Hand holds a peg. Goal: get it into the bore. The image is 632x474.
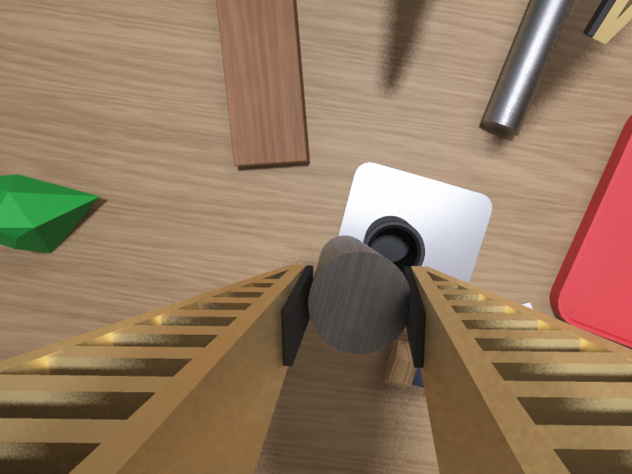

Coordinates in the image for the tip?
x=344, y=260

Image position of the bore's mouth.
x=393, y=251

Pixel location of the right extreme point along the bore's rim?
x=417, y=252

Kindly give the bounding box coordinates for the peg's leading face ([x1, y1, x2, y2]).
[319, 235, 369, 284]

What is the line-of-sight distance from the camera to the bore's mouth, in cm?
26.9 cm

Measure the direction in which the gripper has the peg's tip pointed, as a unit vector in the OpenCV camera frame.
[-0.09, -0.09, 0.99]

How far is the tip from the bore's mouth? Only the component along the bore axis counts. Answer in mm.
Can't tell exactly from nearly end-on: probably 19 to 47 mm. A look from the side would help.

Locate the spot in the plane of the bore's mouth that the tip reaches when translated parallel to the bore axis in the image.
x=348, y=250

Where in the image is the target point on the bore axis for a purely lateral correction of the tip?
x=397, y=262

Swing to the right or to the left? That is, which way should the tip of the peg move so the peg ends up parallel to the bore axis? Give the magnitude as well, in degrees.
Right, 5°

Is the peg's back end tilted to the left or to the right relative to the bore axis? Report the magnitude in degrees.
Right, 5°

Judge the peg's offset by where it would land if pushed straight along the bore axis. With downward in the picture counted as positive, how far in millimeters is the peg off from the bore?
-1 mm

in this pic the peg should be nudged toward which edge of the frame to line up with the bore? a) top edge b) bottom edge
b

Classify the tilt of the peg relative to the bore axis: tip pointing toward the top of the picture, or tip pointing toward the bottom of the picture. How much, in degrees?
Down, 4°

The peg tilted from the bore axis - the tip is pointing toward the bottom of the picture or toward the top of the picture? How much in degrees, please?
Down, 4°
